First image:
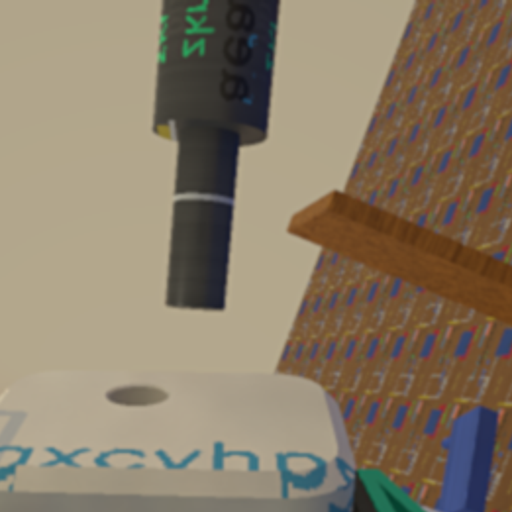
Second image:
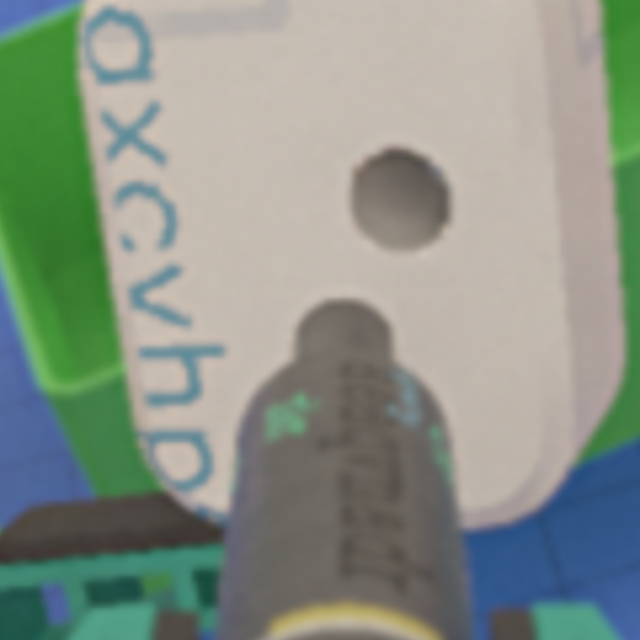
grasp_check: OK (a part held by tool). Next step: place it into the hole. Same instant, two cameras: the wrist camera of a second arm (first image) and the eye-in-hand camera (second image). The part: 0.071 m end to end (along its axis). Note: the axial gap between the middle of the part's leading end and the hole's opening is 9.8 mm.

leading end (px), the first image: (194, 308)
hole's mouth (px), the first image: (138, 394)
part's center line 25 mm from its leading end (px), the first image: (216, 49)
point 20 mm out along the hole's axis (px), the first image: (133, 204)
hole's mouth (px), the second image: (398, 202)
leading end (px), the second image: (343, 345)
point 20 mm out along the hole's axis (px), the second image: (296, 287)
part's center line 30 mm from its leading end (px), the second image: (344, 552)
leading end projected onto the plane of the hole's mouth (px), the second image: (390, 301)
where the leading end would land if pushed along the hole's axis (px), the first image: (194, 399)
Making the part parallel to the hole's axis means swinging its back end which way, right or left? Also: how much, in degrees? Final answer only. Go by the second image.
left, 17°
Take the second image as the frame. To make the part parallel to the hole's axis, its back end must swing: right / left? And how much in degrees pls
left, 17°
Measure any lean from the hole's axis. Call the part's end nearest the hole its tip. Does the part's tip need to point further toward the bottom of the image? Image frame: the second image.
Yes
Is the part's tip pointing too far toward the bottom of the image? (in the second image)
No
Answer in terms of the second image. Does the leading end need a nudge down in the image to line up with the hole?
no
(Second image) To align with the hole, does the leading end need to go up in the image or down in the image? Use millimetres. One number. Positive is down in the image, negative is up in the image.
-6.3
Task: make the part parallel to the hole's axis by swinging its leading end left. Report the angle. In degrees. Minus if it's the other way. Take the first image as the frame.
-5
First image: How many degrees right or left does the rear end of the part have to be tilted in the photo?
5° left.
